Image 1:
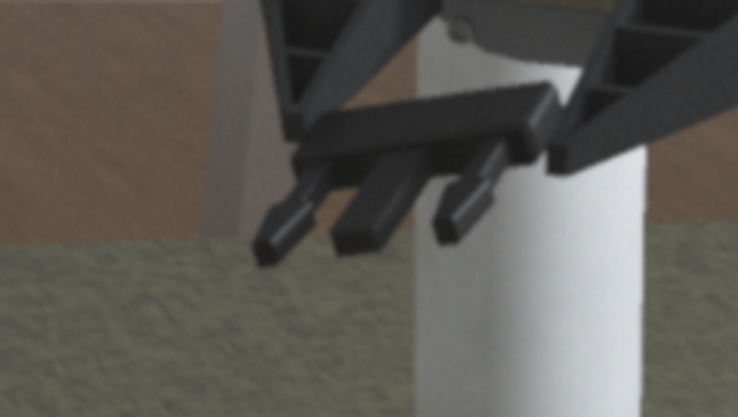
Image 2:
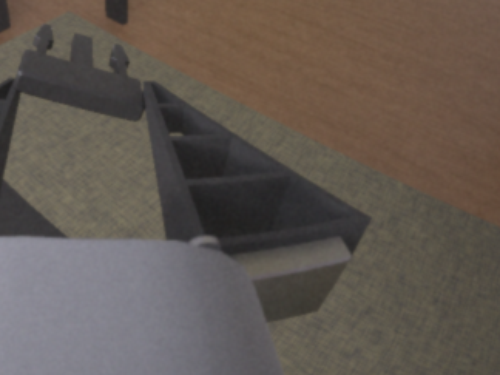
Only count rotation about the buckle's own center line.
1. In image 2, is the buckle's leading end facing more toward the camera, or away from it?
away

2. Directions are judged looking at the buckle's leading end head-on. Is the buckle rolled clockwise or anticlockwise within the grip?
anticlockwise

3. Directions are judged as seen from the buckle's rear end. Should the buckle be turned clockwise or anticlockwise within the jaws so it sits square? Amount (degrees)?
15.5 degrees anticlockwise
